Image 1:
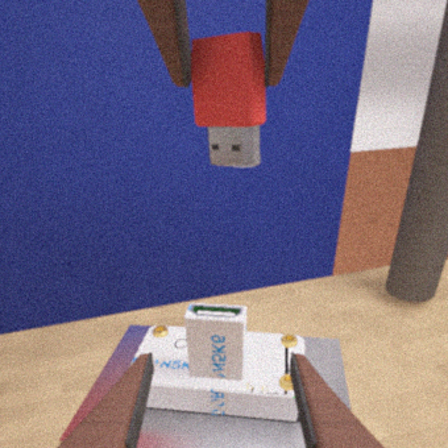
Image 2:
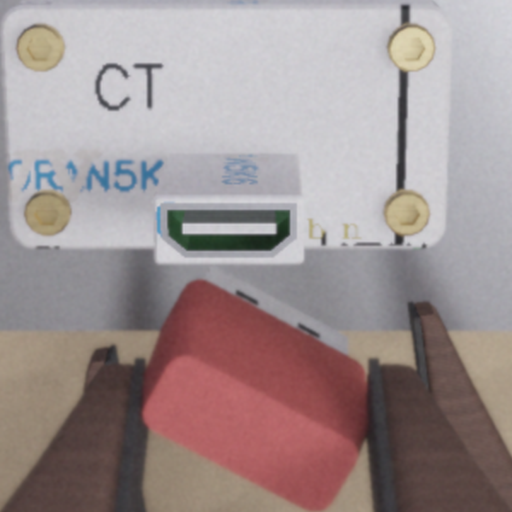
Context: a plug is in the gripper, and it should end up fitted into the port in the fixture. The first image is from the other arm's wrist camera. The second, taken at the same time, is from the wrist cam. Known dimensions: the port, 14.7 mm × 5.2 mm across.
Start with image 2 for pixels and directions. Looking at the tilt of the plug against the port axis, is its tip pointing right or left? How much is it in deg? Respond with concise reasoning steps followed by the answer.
Tip at (268, 320)
20 mm back along its center line: (255, 402)
If it were straight, that would be at (268, 406)
The difference has a component of 12.9 px left
At about 13.01 px/mm, that's 12.9 / 13.01 = 1.0 mm
Its back end leans asin(1.0 / 20) = 3° that way, so its tip points right
=> right, 3°
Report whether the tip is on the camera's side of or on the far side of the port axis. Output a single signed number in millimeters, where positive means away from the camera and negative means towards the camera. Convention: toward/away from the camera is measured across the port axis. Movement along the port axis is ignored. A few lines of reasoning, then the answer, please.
Image 2: tip at (268, 320), port at (228, 230)
Image 1: tip at (231, 164), port at (215, 311)
Let g be the gap along the axis, d the offset away from image 2's camera, and s the offset to the right in image 2
s ≈ 4.5 mm
In image 2 it looks 7.8 mm out along the axis: 0.27 g + 0.96 d - 0.05 s = 7.8
In image 1 it looks 36.9 mm out along the axis: 0.85 g - 0.52 d - 0.12 s = 36.9
Solving: g = 41.9 mm, d = -3.4 mm
=> -3.4
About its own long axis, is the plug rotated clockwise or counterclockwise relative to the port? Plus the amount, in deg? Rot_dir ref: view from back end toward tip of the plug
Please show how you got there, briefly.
Across its tip, its midline runs from (200, 283) to (335, 356)
Matched to the port, that would run from (191, 319) to (345, 321)
So it's rolled about 29° clockwise
=> clockwise, 29°
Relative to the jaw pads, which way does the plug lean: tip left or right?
right
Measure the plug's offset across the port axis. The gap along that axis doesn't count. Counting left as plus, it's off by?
-4.5 mm
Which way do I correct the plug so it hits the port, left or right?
left
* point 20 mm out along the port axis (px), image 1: (214, 250)
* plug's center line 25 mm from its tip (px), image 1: (225, 44)
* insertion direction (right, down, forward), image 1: [0.02, 0.84, 0.54]
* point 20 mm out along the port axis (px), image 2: (224, 281)
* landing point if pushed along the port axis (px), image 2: (267, 203)
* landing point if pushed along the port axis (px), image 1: (232, 306)
